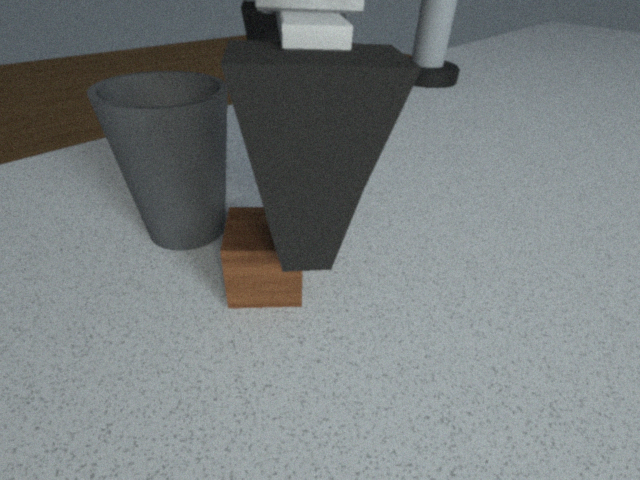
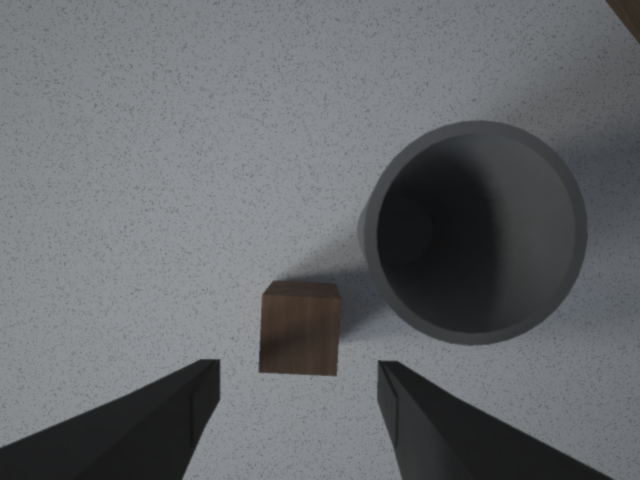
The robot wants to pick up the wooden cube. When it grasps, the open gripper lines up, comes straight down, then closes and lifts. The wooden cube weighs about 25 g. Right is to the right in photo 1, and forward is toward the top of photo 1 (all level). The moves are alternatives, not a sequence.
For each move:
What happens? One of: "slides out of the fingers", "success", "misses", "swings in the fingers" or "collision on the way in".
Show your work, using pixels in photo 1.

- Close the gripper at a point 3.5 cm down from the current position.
Open fingertips: (293, 233) and (303, 320)
Their height above the table: 0.6 cm
Way in: clear.
The fingers overlap it by 2.8 cm from their tips.
Width at the pads: 3.4 cm
Once gripped, the pads press on it head-on.
Weight: about 25 g
Center of mass: (265, 256), 1.5 cm horizontally from the middle of where it's gripped
The pads can hold that.
Answer: success

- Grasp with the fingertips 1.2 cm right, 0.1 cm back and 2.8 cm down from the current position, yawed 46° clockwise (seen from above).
Open fingertips: (276, 298) and (359, 233)
Their height above the table: 1.3 cm
Way in: a finger hits the wooden cube at (255, 250).
Answer: collision on the way in

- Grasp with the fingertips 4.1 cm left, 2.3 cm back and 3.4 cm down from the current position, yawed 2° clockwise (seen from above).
Open fingertips: (215, 254) and (192, 361)
Their height above the table: 0.7 cm
Way in: a finger hits the cup at (177, 107).
Answer: collision on the way in
